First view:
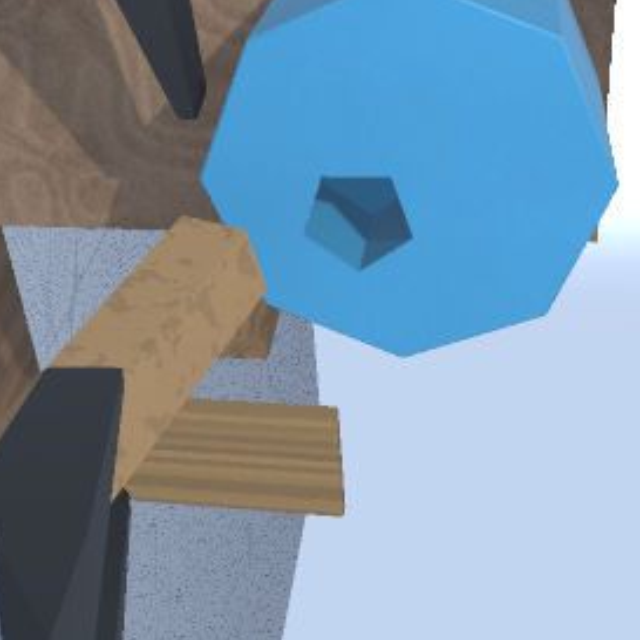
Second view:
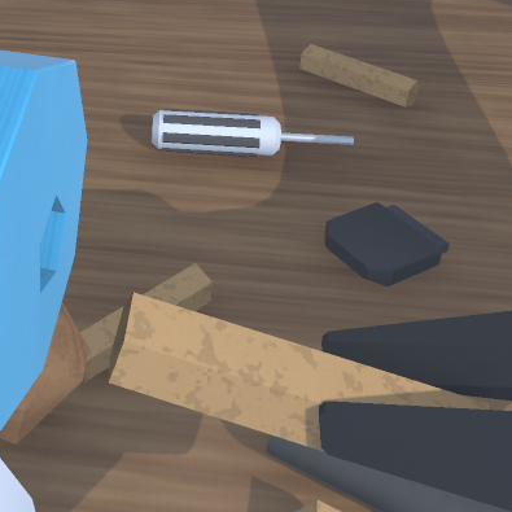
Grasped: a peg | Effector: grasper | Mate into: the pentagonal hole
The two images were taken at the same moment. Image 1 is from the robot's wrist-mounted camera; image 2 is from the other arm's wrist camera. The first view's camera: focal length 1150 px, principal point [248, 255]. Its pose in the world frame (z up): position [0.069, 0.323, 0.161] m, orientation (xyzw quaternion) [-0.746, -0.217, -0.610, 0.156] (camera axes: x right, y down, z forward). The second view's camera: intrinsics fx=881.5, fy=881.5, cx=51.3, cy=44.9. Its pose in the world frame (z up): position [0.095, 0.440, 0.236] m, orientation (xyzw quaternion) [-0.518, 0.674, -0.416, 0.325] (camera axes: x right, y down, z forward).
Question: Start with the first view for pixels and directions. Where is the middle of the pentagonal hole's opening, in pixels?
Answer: [357, 220]
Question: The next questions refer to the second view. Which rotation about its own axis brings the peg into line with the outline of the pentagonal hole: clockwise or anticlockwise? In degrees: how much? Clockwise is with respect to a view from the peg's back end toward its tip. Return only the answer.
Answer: anticlockwise, 4°
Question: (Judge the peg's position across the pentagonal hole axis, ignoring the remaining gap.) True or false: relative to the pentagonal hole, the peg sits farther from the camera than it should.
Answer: True
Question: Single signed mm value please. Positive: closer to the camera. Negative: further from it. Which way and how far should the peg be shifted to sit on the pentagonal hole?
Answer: 13.1
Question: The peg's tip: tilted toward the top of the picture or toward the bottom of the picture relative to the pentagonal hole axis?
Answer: up
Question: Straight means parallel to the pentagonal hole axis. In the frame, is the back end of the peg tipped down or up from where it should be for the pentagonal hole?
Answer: down
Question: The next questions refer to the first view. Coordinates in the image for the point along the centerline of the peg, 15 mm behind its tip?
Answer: [164, 325]
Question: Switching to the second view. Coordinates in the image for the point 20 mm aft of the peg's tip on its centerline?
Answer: [232, 370]
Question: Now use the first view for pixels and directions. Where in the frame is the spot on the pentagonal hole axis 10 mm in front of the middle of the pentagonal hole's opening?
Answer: [348, 252]
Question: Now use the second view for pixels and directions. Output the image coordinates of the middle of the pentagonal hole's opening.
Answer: [52, 243]
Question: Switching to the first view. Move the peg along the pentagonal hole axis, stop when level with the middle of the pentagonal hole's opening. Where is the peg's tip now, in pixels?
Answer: [233, 224]
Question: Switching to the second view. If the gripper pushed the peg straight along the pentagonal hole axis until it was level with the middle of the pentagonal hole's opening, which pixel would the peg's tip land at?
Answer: [54, 321]
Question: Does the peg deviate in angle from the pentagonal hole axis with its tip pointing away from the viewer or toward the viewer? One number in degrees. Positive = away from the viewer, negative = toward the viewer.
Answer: -14
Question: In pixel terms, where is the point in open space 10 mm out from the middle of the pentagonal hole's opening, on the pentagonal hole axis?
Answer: [111, 254]
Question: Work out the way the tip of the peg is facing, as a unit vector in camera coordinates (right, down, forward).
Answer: [-0.96, -0.29, 0.05]
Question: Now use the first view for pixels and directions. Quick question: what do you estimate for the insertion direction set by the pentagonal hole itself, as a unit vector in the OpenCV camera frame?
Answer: [0.20, -0.46, 0.86]
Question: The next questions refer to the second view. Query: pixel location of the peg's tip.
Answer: [119, 335]
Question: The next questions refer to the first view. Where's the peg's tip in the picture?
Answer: [216, 261]
